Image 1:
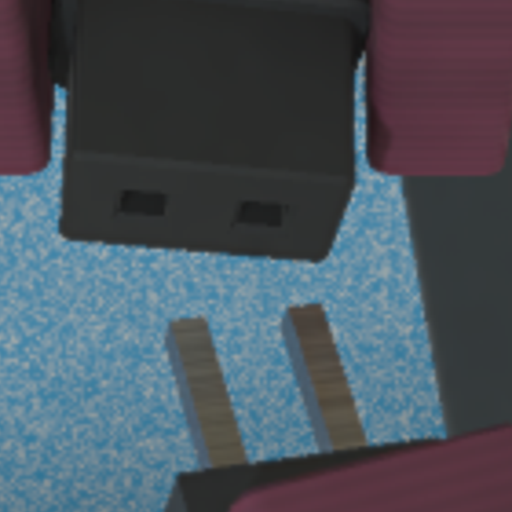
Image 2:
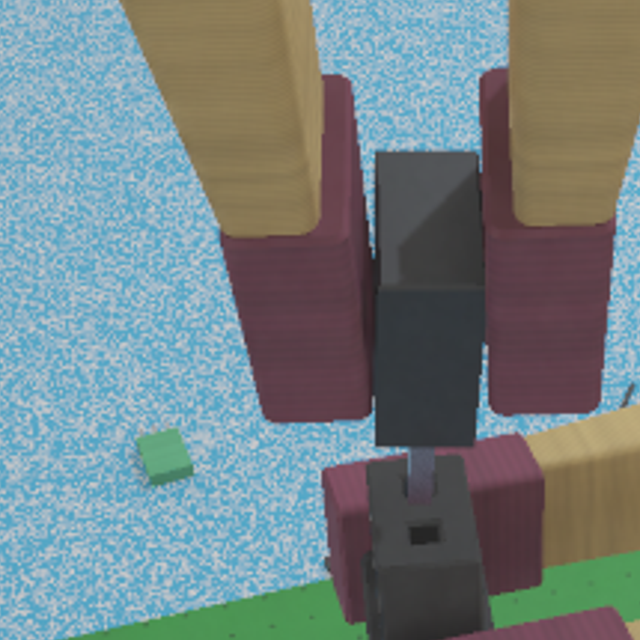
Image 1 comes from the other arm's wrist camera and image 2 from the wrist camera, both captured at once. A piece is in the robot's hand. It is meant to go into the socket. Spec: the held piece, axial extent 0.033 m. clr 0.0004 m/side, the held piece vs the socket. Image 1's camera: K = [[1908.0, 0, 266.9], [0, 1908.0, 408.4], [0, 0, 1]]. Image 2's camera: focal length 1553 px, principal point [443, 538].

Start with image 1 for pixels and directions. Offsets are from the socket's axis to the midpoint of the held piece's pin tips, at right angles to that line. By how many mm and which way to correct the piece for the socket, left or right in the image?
2.7 mm left
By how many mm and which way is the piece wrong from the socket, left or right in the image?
2.7 mm right
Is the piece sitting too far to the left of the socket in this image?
No
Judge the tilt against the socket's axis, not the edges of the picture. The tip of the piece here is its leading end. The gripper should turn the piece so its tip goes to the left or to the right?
So the tip goes to the right.
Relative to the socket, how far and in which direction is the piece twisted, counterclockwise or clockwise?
It's twisted 3.3° clockwise.
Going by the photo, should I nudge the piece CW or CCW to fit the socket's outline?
Nudge it 3.3° CCW.
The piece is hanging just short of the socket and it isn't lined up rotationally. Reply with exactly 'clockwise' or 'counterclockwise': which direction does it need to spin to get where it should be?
counterclockwise
